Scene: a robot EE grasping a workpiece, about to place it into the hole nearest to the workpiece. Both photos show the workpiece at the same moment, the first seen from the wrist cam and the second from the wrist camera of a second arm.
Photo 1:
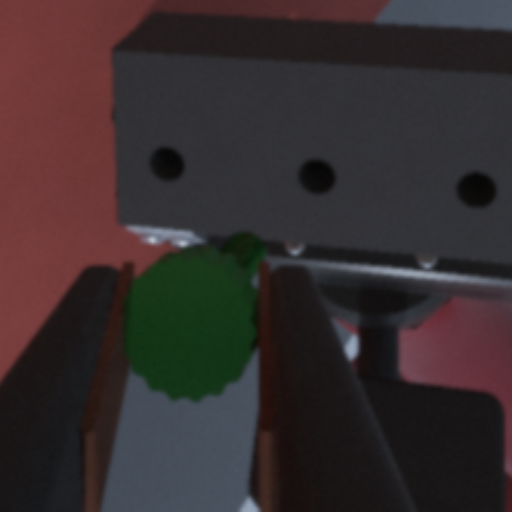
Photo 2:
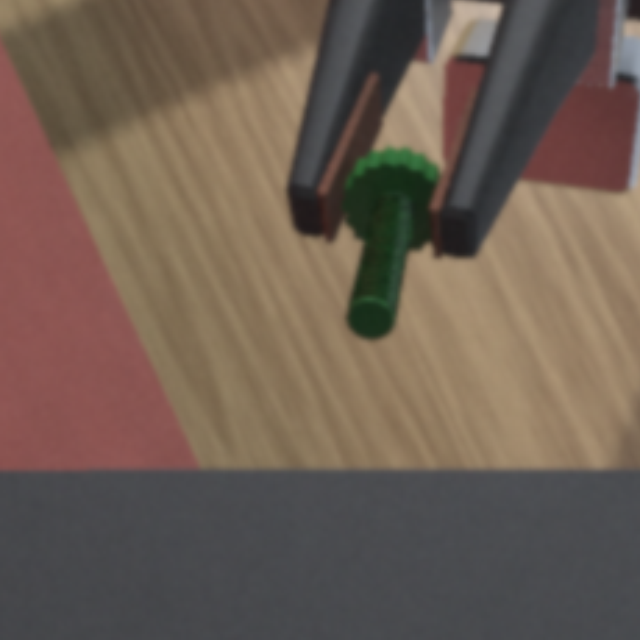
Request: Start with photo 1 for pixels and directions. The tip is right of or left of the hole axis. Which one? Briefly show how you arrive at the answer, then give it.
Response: Tip at [245, 252], hole at [316, 176]
Gap along the axis ≈ 30.2 mm
Pushed straight in, it lands at [282, 159]
Its miss has a component of 38.0 px left
Scale that way ≈ 5.94 px/mm
Offset = 38.0 / 5.94 = 6.4 mm
Answer: left
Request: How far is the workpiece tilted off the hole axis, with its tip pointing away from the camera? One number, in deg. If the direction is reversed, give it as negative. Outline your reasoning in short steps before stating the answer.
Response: If it were straight, the workpiece would be seen about 32° from end-on
It's seen about 16° from end-on
Its tail end leans 32 - 16 = 16° towards the camera, so its tip points away from the camera
Answer: 16
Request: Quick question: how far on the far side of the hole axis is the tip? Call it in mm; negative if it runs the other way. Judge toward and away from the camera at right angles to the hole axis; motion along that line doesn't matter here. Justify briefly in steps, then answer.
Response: Photo 1: tip at [245, 252], hole at [316, 176]
Photo 2: tip at [370, 320], hole at [405, 540]
Let g be the gap along the axis, d the offset away from photo 1's camera, and s the offset to the right in photo 1
s ≈ -6.4 mm
In photo 1 it looks 12.6 mm out along the axis: 0.45 g + 0.89 d + 0.04 s = 12.6
In photo 2 it looks 24.7 mm out along the axis: 0.87 g + 0.46 d + 0.19 s = 24.7
Solving: g = 30.2 mm, d = -0.8 mm
Answer: -0.8
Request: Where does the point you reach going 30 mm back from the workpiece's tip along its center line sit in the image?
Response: [194, 318]
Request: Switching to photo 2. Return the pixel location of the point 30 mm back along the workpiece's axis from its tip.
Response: [395, 204]
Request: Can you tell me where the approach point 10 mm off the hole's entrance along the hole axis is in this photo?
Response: [411, 453]
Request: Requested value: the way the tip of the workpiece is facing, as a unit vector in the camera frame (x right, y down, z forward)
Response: [0.00, 0.53, -0.85]
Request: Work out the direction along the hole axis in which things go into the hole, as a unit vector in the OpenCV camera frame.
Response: [0.01, 0.75, -0.66]
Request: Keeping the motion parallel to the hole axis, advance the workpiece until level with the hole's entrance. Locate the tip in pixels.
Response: [347, 553]
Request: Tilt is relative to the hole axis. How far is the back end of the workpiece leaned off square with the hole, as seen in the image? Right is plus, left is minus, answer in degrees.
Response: 3°
